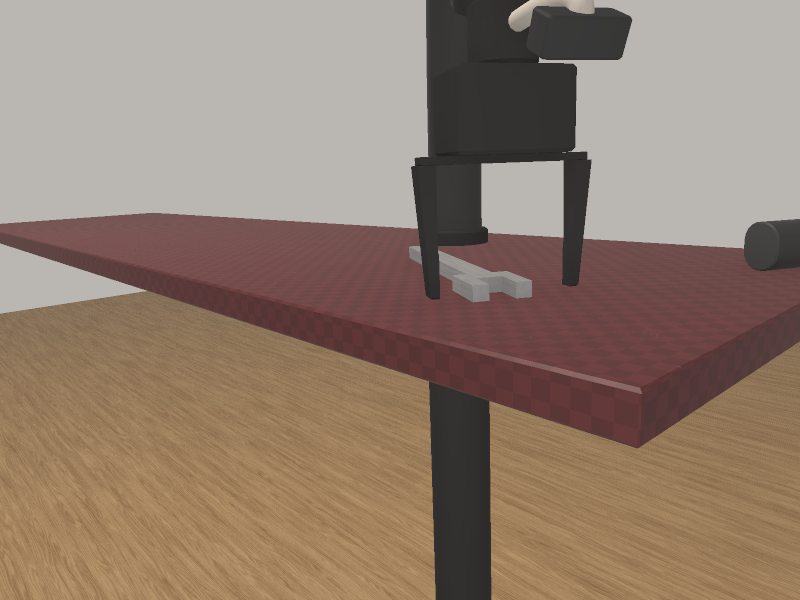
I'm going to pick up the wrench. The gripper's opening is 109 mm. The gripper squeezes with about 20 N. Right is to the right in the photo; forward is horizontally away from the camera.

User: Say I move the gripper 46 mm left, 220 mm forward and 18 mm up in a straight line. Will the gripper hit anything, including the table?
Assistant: No.
